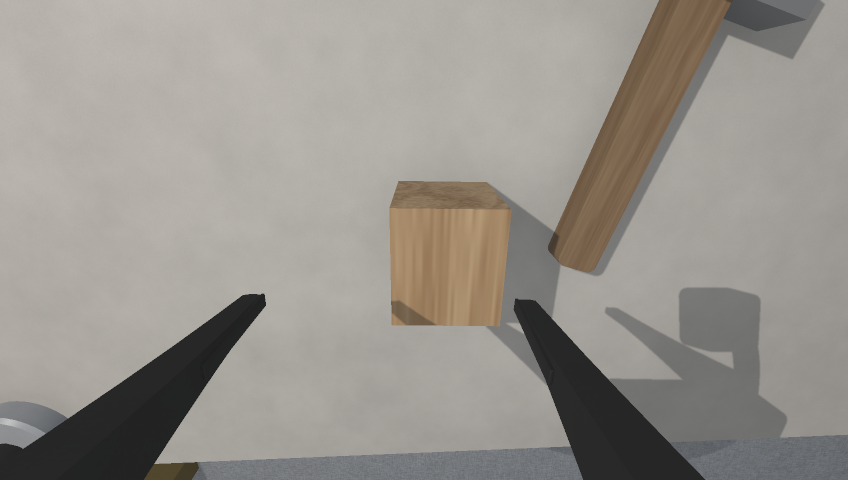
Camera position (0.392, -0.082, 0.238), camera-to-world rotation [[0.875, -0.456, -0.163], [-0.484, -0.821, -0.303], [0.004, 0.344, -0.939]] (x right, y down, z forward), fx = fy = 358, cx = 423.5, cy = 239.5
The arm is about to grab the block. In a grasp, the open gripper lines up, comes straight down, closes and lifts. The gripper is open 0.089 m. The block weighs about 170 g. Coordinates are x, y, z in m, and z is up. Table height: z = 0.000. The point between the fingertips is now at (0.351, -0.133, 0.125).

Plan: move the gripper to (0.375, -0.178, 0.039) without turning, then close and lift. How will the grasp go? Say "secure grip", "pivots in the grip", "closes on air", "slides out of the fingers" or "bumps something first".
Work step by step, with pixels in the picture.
Open fingertips: (401, 267) and (546, 270)
Their height above the table: 0.039 m
Way in: a finger hits the block at (396, 295).
Answer: bumps something first

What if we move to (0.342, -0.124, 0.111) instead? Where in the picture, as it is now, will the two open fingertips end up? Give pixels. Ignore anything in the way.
(248, 271) and (475, 275)

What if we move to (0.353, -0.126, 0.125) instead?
(258, 281) and (511, 286)
